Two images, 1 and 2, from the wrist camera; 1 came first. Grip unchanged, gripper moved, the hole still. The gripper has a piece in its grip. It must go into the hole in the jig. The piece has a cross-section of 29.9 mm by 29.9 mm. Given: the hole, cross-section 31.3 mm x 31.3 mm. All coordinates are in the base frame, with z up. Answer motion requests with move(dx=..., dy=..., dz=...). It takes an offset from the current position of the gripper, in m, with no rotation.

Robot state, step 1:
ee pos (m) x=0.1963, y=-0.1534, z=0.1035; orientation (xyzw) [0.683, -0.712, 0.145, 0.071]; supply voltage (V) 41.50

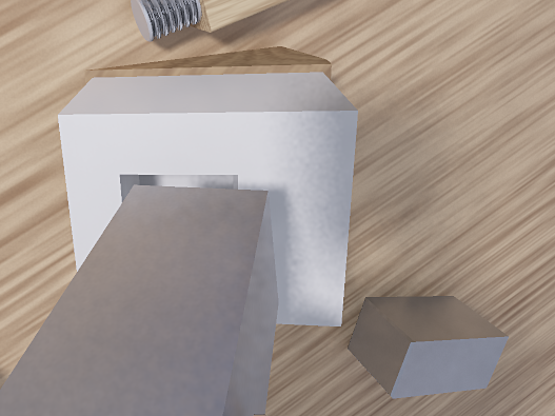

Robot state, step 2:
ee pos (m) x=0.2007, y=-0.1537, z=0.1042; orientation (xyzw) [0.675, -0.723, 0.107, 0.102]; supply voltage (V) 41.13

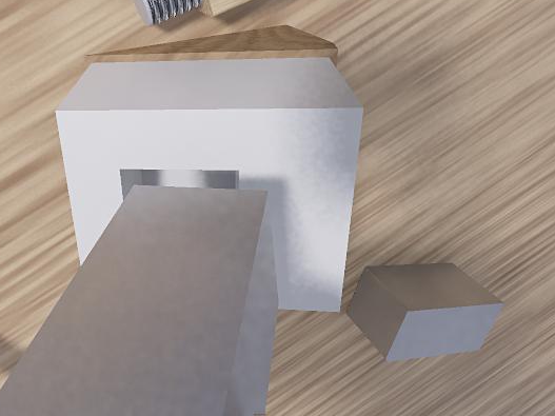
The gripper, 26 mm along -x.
move(dx=-0.0260, dy=0.0000, dz=0.0000)
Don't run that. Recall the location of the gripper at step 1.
x=0.1963, y=-0.1534, z=0.1035
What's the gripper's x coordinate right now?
0.2007
